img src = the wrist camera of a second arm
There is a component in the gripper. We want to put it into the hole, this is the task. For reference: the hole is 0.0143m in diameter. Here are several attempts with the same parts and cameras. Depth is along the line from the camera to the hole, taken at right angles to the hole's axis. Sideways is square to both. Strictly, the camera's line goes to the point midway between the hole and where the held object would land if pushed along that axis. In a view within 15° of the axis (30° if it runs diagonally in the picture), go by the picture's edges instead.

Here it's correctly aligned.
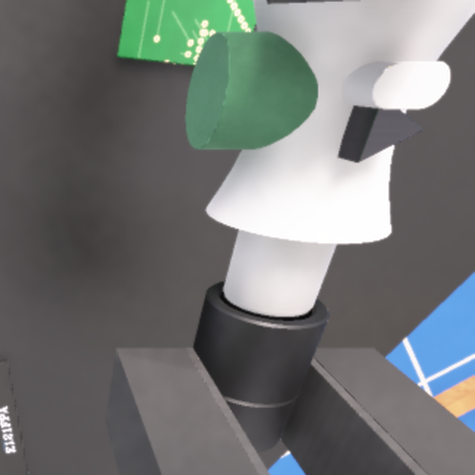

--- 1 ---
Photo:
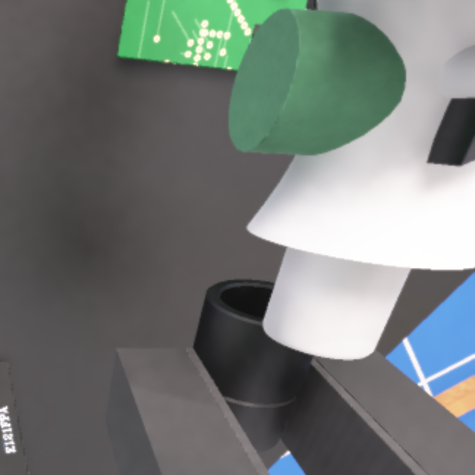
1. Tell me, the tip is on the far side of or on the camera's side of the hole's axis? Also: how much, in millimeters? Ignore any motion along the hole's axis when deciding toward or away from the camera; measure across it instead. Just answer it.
camera's side, 12 mm
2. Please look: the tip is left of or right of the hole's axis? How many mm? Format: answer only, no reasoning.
right, 8 mm

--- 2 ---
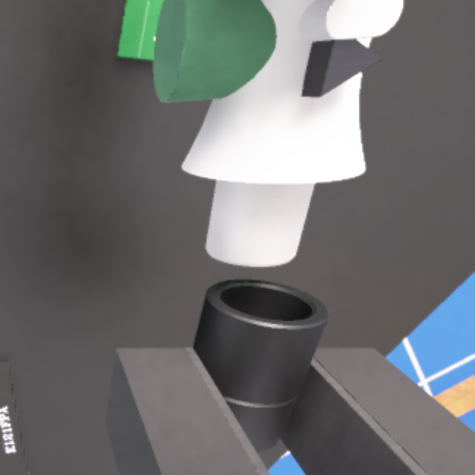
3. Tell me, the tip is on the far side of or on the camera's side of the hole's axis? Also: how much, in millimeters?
far side, 2 mm
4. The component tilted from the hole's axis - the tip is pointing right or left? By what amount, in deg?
right, 3°
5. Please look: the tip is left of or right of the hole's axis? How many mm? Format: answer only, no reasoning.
left, 5 mm

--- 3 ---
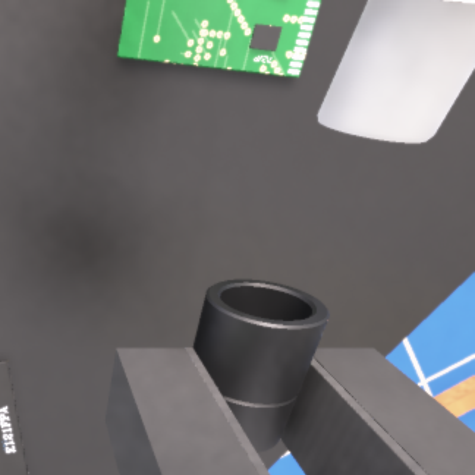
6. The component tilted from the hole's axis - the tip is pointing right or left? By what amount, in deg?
left, 7°
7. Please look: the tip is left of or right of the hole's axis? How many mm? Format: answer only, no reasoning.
right, 6 mm

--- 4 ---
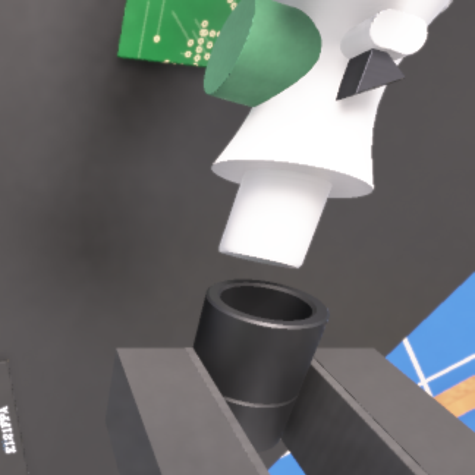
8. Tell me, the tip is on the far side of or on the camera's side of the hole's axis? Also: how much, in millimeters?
far side, 8 mm
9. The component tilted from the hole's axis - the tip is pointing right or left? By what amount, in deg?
left, 3°
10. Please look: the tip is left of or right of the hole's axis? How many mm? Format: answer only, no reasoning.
left, 3 mm

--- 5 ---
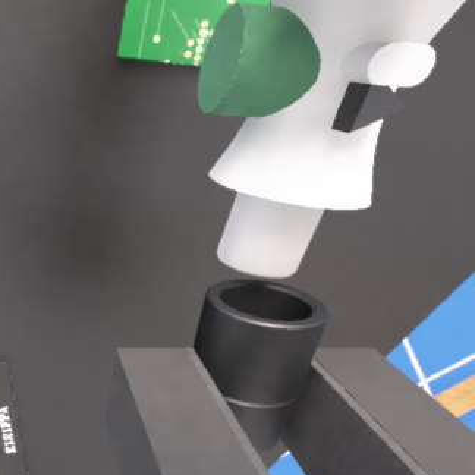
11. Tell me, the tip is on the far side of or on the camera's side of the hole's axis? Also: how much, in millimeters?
far side, 10 mm
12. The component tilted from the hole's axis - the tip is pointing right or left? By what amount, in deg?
left, 5°
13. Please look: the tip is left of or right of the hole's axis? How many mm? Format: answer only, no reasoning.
left, 3 mm

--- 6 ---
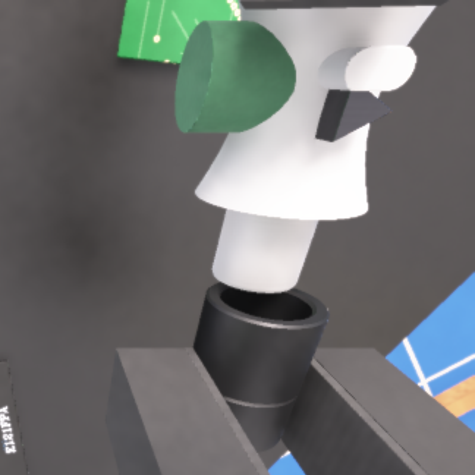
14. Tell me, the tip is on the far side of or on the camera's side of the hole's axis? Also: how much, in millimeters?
far side, 5 mm
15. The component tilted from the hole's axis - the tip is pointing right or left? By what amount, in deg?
0°
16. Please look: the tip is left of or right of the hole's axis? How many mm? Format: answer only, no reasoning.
left, 3 mm

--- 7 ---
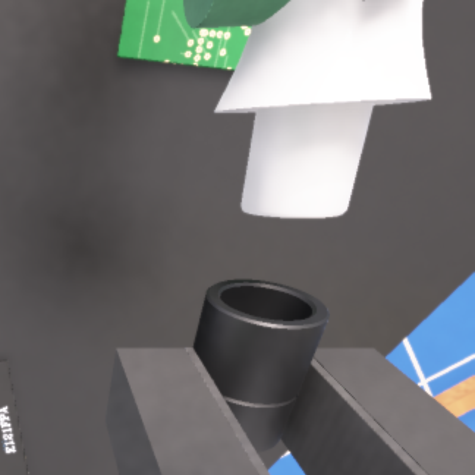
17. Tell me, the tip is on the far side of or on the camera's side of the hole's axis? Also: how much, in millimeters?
camera's side, 2 mm
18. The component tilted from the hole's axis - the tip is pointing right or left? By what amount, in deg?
right, 6°
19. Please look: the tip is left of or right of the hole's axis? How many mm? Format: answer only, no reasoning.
0 mm
